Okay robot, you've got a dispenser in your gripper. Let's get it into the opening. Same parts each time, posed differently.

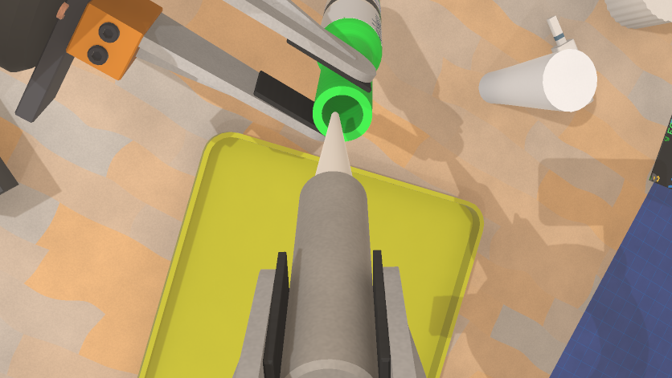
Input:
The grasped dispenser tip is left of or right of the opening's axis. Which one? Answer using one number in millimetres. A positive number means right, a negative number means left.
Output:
-2.2
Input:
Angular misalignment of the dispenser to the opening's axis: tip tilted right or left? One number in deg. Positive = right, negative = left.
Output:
-2
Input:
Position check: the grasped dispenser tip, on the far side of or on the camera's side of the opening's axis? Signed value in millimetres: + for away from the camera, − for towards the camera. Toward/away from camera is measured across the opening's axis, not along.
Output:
-0.6

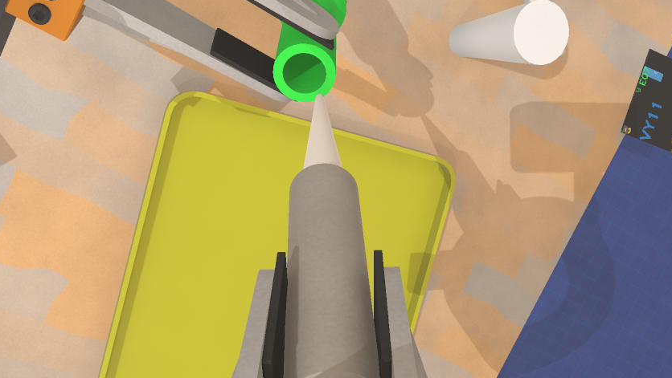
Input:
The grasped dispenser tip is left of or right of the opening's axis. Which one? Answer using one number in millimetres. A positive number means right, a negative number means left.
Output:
5.1
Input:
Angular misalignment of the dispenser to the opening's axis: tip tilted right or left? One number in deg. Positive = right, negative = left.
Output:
-3
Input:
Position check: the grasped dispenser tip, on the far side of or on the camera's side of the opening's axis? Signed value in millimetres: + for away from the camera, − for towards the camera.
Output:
7.0

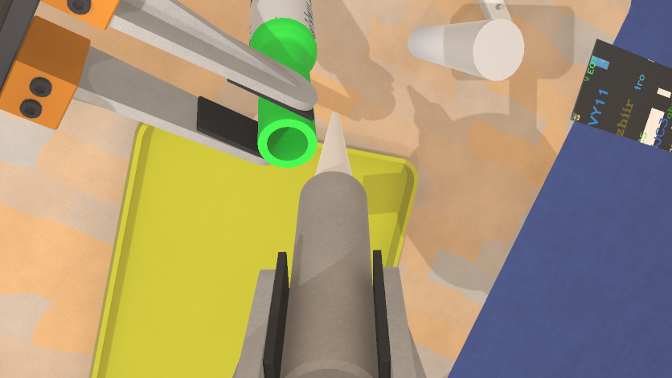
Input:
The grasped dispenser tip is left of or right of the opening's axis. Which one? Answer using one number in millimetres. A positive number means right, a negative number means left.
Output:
15.4
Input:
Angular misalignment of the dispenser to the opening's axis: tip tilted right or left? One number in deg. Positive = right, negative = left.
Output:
4
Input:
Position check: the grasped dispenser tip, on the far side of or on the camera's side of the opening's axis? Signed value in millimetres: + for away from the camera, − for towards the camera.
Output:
-9.2
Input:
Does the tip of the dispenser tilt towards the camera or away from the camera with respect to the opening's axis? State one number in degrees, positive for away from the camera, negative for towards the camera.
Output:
10

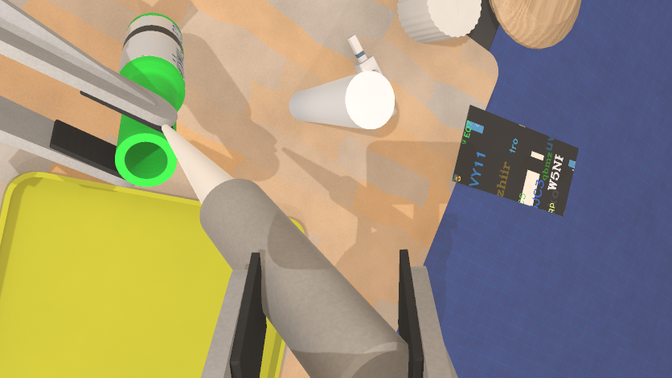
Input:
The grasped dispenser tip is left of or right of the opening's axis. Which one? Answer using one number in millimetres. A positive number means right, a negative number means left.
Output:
5.1
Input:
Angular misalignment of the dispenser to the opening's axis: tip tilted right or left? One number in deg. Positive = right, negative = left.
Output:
-17
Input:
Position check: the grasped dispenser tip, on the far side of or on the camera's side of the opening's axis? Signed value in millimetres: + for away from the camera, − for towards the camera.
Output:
-16.0

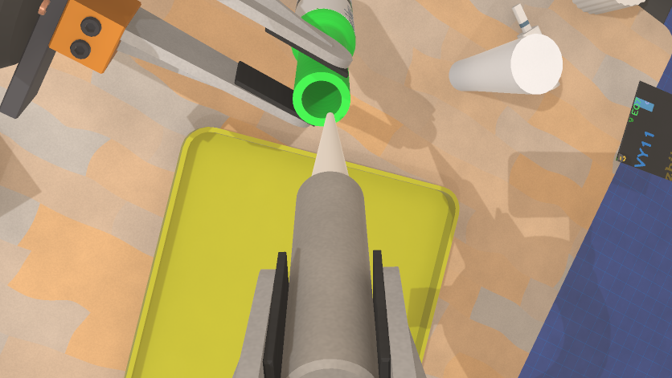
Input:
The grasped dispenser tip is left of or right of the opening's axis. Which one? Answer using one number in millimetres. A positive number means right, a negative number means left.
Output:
2.7
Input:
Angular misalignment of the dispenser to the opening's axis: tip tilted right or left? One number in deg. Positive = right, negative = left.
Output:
0
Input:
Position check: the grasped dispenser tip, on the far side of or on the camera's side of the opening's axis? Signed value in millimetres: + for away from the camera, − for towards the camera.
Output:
0.5
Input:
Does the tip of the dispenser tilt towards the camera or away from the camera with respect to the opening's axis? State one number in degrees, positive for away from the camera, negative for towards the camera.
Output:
0

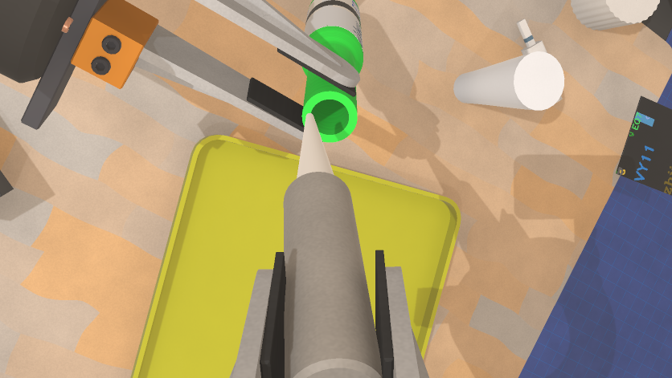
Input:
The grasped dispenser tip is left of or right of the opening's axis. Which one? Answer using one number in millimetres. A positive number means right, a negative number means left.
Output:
-6.4
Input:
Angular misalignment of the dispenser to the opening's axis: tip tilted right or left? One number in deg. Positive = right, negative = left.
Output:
-4
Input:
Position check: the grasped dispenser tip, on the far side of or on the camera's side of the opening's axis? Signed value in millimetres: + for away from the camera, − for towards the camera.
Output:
-7.5
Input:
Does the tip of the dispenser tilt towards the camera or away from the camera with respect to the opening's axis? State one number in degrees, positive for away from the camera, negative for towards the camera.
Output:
1
